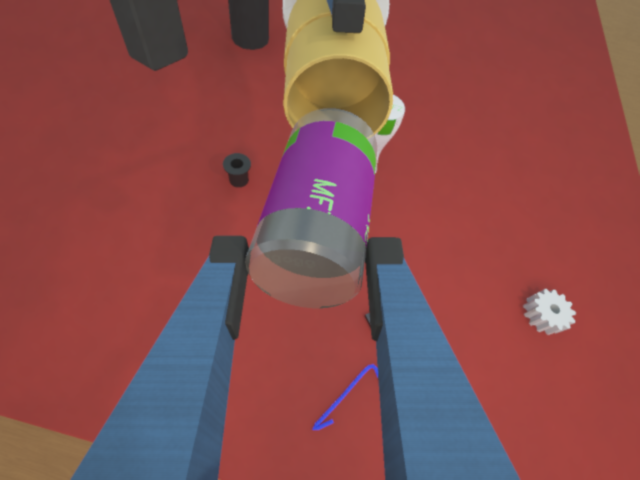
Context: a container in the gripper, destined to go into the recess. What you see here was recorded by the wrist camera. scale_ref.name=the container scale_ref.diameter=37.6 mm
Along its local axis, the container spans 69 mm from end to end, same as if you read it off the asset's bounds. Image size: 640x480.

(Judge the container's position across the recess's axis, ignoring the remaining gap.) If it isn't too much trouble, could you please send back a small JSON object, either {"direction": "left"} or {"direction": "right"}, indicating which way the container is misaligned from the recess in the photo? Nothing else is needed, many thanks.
{"direction": "left"}
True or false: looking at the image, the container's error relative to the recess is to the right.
False
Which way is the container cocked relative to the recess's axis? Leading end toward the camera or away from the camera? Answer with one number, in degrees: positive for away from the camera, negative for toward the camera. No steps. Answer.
6
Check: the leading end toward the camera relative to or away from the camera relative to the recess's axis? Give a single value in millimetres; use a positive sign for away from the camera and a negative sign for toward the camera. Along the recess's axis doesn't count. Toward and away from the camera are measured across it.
7.1
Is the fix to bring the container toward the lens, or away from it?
Toward the lens, 7.1 mm.
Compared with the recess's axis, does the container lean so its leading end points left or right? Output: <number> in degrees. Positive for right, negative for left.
9
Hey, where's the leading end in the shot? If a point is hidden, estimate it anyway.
[333, 145]
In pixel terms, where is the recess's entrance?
[338, 107]
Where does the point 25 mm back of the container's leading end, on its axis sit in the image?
[324, 185]
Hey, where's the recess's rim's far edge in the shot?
[339, 146]
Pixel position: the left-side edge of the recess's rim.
[287, 110]
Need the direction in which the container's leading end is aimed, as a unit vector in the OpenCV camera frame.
[0.17, -0.78, 0.61]
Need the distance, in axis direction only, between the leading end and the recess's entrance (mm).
15.9
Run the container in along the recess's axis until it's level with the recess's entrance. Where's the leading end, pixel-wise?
[333, 120]
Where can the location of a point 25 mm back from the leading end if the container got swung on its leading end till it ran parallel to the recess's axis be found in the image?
[334, 189]
